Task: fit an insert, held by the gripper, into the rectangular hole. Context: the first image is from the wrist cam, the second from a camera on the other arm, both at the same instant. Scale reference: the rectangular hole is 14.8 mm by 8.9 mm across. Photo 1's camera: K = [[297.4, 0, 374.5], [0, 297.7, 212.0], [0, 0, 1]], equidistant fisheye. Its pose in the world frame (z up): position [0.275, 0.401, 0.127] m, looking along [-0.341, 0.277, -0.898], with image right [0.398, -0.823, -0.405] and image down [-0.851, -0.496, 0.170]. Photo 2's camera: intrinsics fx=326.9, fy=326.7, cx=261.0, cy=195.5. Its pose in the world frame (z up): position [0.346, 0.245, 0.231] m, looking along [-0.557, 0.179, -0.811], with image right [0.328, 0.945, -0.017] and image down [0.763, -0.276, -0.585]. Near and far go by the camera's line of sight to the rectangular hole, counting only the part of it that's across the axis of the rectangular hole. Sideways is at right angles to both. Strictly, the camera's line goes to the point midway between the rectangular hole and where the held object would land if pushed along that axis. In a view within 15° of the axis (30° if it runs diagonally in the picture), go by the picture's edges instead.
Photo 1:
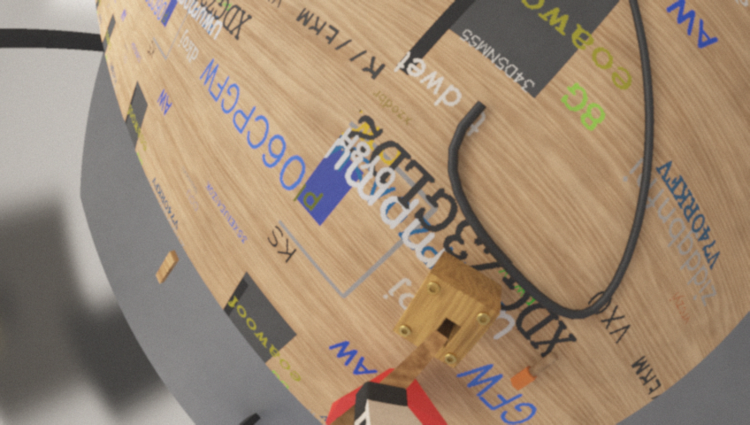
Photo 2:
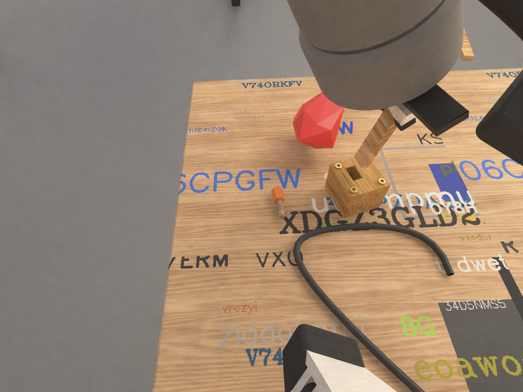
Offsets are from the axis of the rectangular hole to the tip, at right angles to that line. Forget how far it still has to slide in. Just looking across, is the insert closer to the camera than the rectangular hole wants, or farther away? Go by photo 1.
closer

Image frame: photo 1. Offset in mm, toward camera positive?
1.2 mm

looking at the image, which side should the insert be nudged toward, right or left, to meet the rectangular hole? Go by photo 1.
right

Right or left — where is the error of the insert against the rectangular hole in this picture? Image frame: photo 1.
Left

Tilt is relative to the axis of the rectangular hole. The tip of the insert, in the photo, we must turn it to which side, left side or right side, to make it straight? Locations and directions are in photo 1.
left

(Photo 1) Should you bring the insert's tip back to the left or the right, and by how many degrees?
The left, 9°

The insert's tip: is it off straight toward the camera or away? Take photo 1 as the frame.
Away, by 8°.
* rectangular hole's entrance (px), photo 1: [445, 333]
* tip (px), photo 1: [433, 344]
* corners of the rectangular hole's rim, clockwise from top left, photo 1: [445, 318], [461, 327], [445, 347], [430, 338]
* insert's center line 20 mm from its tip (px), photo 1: [415, 363]
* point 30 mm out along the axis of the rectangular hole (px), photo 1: [429, 371]
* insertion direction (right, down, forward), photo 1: [0.41, -0.17, 0.90]
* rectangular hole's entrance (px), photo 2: [353, 172]
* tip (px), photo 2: [360, 161]
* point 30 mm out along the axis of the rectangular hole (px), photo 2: [361, 149]
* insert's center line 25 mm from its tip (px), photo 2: [374, 142]
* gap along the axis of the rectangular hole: 13.5 mm
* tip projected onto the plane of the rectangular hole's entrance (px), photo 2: [357, 172]
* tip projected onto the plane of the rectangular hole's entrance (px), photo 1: [440, 329]
